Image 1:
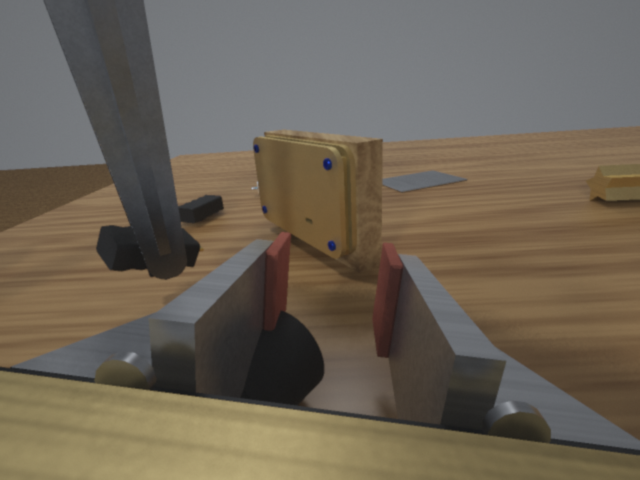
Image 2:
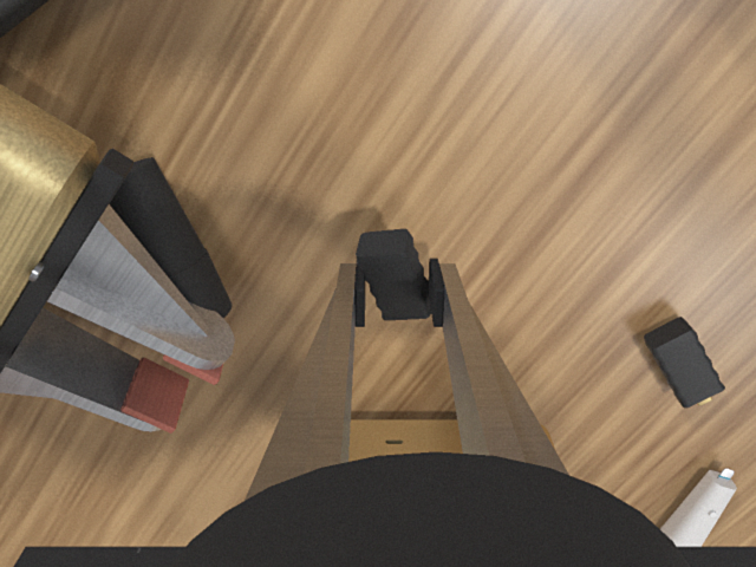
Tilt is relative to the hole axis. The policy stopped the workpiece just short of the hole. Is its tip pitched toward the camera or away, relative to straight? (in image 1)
Its tip is pitched away from the camera.

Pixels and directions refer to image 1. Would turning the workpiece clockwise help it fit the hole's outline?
No.

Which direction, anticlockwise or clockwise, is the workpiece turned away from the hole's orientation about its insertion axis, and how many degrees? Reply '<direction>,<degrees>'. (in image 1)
clockwise,12.9

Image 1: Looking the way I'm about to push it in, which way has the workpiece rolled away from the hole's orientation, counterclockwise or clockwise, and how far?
Clockwise, 12.9°.

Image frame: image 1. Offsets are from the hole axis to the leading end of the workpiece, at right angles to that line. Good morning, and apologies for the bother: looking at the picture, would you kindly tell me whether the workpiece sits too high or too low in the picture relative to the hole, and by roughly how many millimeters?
Too high, by 1.5 mm

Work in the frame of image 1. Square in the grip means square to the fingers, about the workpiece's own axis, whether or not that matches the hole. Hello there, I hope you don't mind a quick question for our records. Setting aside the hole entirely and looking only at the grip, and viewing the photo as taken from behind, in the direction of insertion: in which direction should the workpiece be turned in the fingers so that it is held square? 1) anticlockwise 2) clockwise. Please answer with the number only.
1

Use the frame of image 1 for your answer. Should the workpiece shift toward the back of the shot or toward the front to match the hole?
Toward the front

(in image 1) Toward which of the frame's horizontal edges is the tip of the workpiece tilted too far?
Toward the bottom edge
